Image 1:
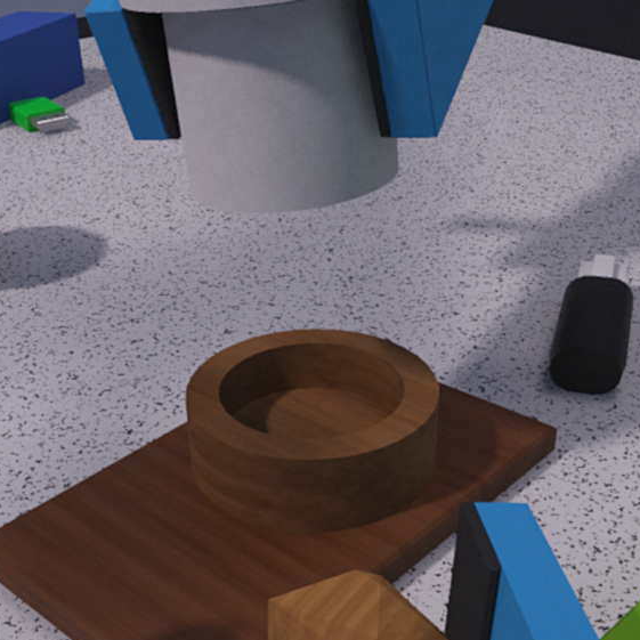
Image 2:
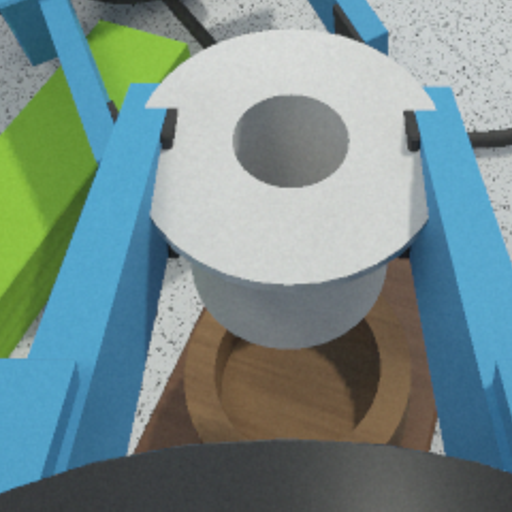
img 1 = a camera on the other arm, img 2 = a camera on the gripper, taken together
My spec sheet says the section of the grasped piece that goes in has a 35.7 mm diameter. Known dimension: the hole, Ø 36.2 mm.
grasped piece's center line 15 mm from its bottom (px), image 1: (284,88)
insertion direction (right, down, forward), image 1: [0.05, 0.85, 0.53]
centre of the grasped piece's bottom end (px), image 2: (289,252)
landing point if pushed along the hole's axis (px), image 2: (304,355)
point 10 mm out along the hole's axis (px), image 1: (309,342)
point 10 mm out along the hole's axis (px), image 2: (294,343)
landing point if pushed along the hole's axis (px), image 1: (300,390)
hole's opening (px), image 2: (297,364)

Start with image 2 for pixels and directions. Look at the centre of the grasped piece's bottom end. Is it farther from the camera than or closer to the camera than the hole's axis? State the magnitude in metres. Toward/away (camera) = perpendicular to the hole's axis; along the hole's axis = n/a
0.0015 m farther

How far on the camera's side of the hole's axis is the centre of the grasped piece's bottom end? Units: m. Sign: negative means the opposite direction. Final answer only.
-0.0015
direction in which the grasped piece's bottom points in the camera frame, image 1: [0.13, 0.86, 0.49]
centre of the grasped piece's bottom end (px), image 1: (293,177)

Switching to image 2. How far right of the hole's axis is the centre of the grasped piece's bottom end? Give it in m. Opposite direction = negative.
+0.0018

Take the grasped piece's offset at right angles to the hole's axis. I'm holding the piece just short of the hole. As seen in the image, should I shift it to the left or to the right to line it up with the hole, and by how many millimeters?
To the left, 1.8 mm
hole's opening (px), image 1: (311,387)

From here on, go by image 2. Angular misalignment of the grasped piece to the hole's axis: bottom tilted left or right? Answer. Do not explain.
left

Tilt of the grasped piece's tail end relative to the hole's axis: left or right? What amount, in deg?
5° right
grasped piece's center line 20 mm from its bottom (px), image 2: (290,189)
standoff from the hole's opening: 0.0427 m

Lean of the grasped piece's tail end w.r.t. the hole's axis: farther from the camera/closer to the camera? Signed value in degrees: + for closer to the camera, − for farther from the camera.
+1

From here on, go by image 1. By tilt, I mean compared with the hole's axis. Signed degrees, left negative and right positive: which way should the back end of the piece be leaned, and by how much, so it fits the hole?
+4°

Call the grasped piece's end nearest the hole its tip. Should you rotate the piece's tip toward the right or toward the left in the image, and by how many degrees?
Toward the left, 4°

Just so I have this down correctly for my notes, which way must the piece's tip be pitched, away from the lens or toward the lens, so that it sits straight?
Away

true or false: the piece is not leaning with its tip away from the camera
true

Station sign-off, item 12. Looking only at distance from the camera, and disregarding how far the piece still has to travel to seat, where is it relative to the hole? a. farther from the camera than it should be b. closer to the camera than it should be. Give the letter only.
b

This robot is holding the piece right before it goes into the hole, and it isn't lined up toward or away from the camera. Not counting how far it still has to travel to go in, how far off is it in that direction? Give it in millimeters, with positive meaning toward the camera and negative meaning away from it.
+1.1 mm
